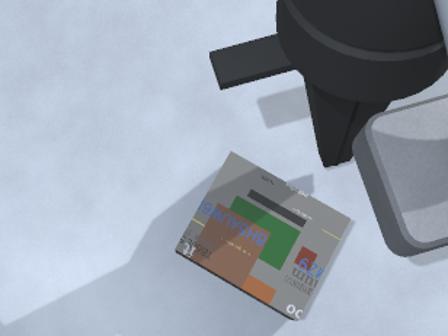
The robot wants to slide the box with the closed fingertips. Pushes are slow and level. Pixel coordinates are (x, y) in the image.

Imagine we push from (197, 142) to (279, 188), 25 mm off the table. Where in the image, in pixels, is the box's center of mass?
(260, 236)

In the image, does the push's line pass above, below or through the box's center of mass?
Above it

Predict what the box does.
It slides, and turns clockwise by about 35° (seen from above).
